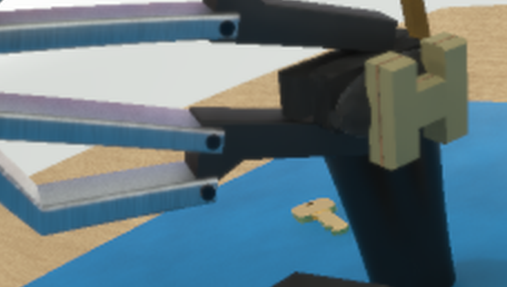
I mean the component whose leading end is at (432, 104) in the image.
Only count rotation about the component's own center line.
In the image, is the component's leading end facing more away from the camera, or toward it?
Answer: Toward
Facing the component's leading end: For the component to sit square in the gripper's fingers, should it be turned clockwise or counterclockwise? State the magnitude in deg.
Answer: Clockwise, 16 degrees
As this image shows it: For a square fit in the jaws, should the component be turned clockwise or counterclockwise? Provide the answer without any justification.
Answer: Clockwise
